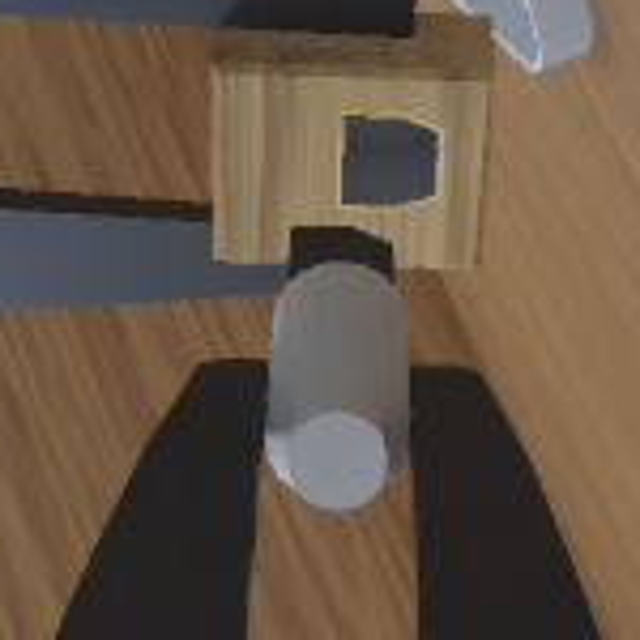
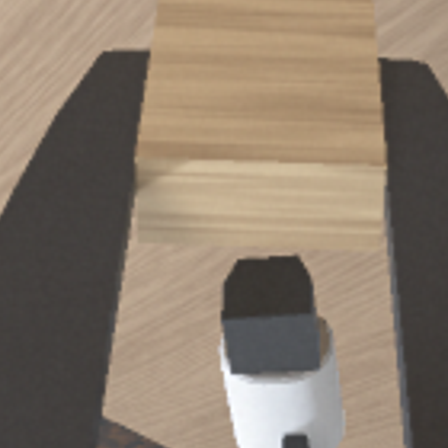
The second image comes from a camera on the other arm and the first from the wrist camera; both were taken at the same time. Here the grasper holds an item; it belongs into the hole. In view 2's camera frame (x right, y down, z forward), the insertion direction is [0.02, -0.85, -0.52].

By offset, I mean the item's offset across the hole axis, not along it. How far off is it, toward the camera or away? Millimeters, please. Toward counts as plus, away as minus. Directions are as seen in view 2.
+6 mm
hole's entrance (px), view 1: (390, 162)
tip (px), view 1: (341, 276)
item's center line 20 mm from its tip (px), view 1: (339, 363)
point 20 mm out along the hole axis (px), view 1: (390, 251)
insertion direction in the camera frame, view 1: [0.02, -0.53, 0.85]
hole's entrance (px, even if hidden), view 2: (275, 134)
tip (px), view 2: (267, 285)
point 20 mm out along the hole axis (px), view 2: (271, 234)
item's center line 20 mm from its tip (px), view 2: (281, 373)
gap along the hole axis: 25 mm
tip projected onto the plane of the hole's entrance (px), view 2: (271, 162)
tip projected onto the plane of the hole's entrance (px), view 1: (344, 163)
